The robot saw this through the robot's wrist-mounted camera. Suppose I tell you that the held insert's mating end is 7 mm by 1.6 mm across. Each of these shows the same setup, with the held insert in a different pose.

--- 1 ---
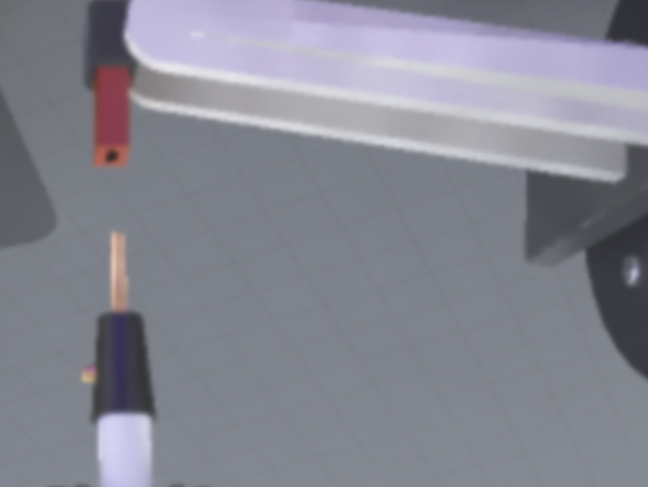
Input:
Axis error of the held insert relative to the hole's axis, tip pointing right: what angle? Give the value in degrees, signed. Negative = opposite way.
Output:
-1
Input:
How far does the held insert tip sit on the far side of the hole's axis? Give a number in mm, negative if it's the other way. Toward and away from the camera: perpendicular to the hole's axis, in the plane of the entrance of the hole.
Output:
-4
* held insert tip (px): (117, 239)
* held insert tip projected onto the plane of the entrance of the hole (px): (116, 147)

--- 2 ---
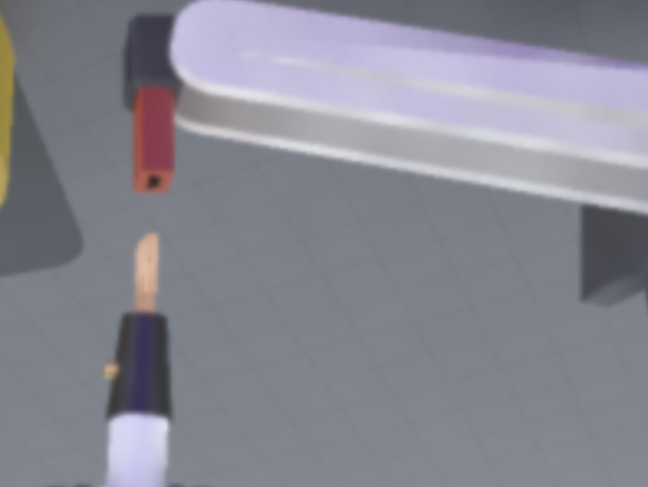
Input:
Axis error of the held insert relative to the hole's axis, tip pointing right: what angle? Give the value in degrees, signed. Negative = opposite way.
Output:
3
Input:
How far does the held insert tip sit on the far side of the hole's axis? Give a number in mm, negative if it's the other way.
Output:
4
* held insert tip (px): (148, 239)
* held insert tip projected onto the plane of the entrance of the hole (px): (148, 190)

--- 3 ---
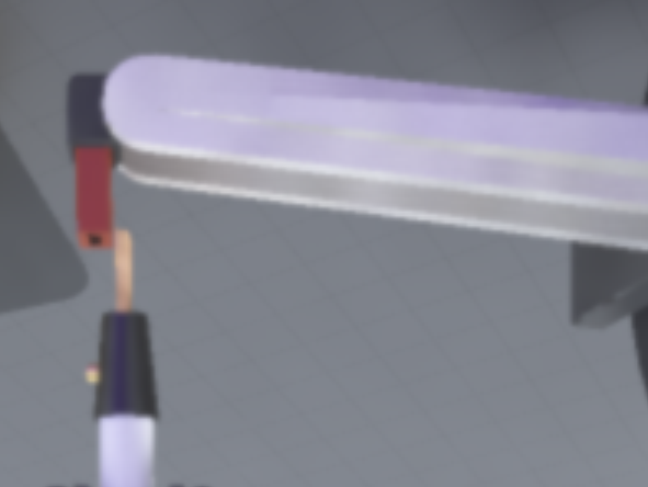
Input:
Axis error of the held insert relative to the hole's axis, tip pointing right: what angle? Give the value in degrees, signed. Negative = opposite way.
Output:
0
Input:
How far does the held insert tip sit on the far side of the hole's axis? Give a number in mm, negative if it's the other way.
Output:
-4
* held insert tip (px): (123, 234)
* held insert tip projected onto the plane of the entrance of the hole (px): (123, 233)

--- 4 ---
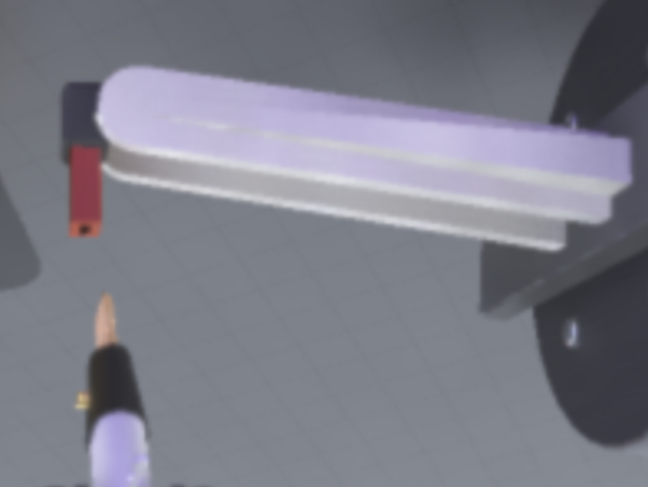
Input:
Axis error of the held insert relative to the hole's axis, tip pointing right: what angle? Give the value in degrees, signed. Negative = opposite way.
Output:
-3
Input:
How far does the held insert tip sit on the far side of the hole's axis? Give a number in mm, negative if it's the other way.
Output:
-3
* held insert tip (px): (104, 307)
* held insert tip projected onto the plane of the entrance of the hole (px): (103, 225)
